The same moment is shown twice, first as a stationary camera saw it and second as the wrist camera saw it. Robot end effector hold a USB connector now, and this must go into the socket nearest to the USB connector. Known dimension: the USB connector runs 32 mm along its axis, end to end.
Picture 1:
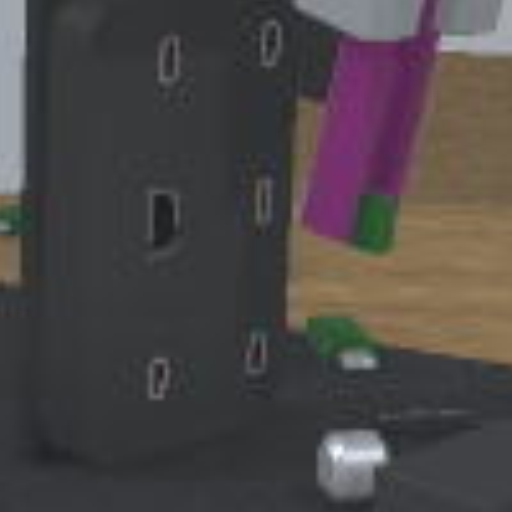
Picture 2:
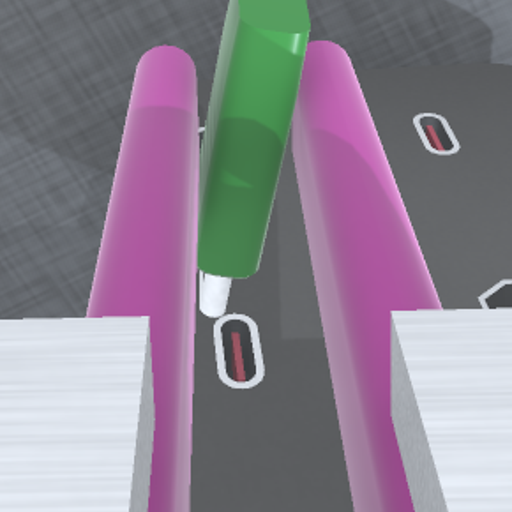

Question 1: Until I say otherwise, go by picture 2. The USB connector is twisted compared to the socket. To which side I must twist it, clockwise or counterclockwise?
Counterclockwise
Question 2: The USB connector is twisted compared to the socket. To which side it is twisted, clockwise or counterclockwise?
Clockwise
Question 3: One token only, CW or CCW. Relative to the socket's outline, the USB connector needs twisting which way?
CCW
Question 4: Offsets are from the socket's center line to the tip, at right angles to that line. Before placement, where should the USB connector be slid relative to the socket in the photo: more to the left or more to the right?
It should be slid more to the right.
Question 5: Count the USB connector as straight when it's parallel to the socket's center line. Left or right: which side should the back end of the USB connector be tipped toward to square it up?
Left
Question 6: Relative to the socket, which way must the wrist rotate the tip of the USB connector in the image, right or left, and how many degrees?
Right, 11 degrees
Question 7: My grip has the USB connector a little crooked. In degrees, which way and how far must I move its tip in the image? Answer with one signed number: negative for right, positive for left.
-11°
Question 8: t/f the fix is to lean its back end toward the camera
false
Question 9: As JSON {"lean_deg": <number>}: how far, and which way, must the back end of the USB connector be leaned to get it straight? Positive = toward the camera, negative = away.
{"lean_deg": -2}
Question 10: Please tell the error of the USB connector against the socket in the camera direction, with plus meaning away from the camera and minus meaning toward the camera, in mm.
-3.2 mm
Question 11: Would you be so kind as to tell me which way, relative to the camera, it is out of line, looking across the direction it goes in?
Toward the camera
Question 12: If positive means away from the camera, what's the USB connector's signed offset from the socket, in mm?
-3.2 mm
